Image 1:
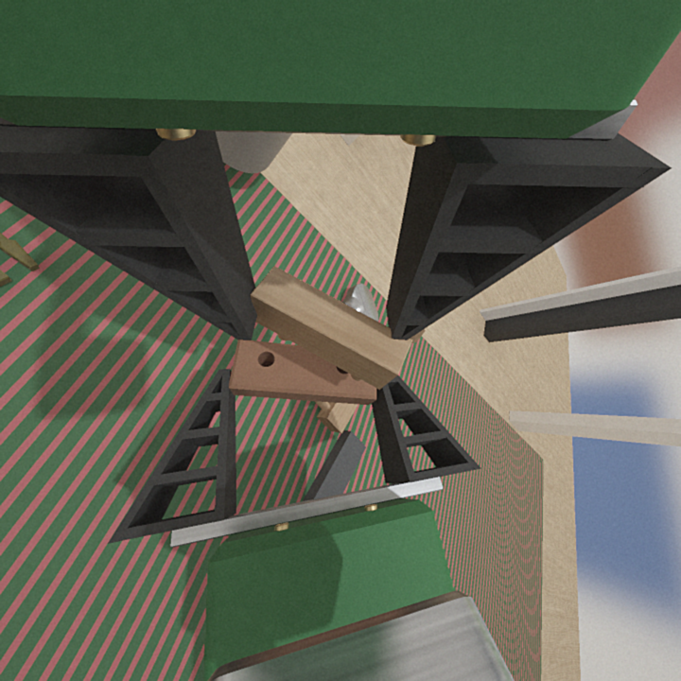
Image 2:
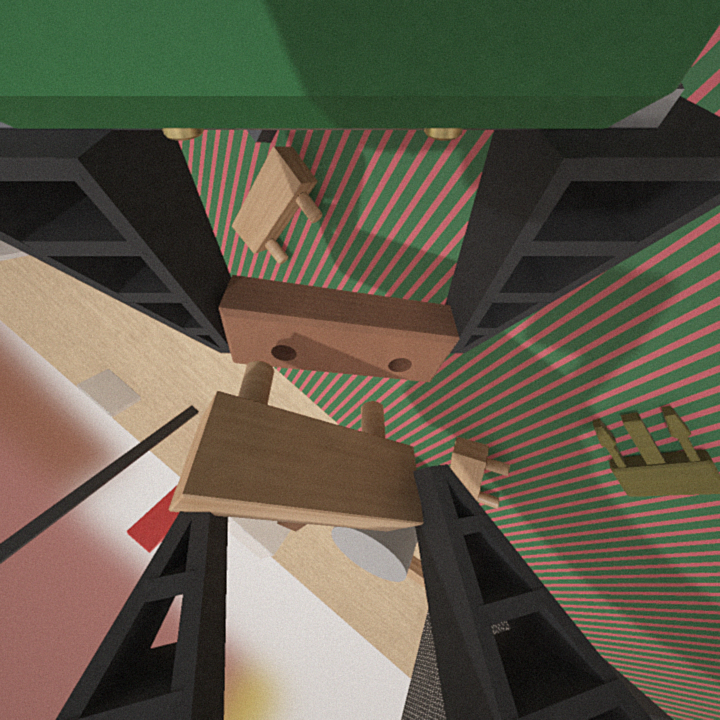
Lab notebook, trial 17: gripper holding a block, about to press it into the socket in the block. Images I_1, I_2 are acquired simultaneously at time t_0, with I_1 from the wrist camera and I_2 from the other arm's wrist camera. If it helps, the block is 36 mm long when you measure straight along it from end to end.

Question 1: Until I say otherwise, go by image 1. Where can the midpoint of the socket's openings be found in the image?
[306, 362]

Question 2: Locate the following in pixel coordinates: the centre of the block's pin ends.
[321, 353]

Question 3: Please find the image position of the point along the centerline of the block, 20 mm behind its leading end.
[327, 336]

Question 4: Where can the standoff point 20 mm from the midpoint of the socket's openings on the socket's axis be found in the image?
[309, 348]

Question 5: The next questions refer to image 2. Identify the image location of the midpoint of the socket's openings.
[343, 359]

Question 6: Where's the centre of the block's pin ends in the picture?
[322, 388]

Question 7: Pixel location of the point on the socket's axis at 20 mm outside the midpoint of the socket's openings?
[342, 413]

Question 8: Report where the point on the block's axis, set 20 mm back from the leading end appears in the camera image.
[317, 451]

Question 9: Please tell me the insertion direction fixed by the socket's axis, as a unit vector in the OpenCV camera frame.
[-0.01, -0.79, 0.61]

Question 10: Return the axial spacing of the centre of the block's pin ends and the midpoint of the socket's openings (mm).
11.3 mm

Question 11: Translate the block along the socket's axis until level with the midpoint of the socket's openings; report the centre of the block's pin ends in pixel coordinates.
[324, 359]

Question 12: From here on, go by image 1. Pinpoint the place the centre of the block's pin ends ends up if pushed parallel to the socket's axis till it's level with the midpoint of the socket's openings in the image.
[318, 361]

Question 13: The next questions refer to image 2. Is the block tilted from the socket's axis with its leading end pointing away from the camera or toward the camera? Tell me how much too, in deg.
0.0°

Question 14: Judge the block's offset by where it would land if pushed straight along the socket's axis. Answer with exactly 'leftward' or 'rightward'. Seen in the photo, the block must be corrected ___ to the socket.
rightward

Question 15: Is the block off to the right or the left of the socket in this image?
The left

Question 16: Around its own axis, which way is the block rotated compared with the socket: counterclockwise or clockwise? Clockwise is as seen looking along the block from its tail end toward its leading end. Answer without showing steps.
Clockwise

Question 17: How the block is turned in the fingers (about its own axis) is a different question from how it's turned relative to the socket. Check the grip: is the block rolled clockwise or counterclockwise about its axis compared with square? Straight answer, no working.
Clockwise

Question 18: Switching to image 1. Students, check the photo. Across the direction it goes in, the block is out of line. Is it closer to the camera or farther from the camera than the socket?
Farther

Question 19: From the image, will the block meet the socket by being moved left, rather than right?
Yes

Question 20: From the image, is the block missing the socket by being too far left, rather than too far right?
No
